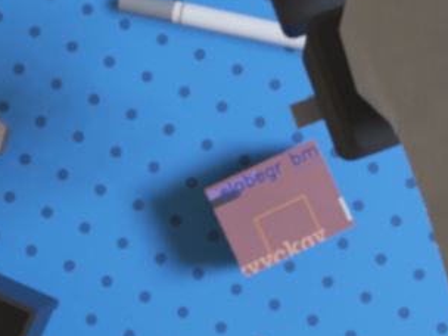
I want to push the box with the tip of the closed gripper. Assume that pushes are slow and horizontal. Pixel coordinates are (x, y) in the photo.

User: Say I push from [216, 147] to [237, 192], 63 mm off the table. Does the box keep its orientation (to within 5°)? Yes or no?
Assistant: No
